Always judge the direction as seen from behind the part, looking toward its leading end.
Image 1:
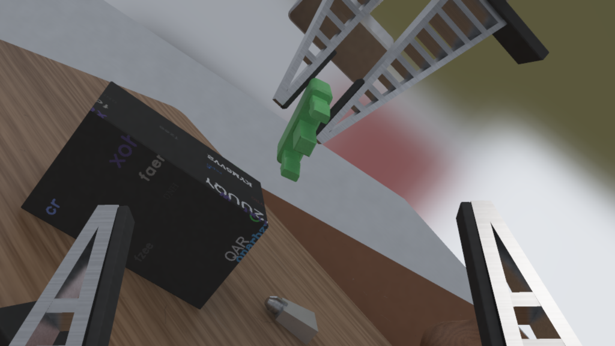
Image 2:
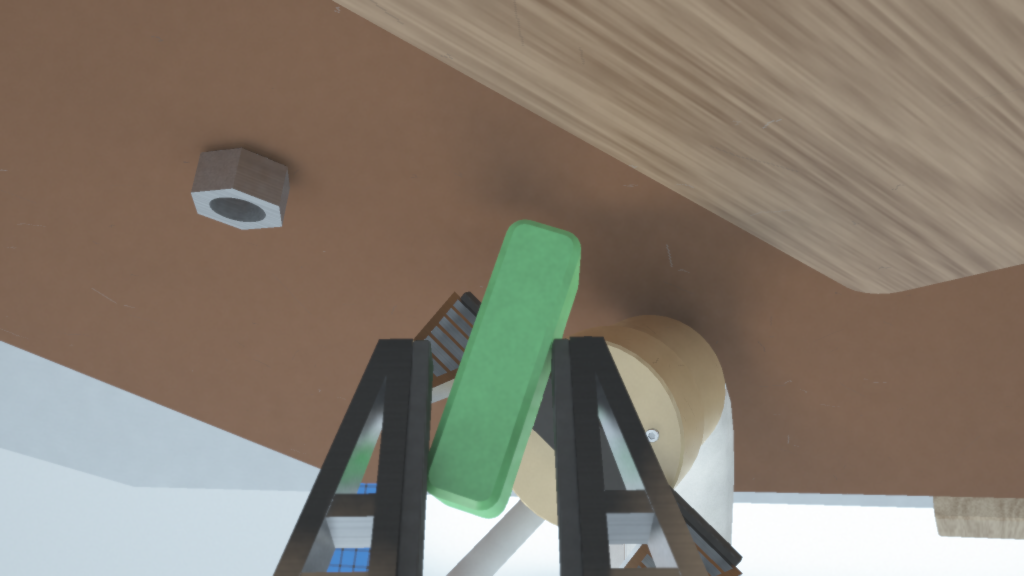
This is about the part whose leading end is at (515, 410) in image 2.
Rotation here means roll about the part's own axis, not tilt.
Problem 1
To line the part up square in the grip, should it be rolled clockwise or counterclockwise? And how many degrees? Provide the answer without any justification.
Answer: Counterclockwise, 19.1°
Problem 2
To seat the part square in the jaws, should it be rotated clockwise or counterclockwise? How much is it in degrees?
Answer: Counterclockwise, 19.1°
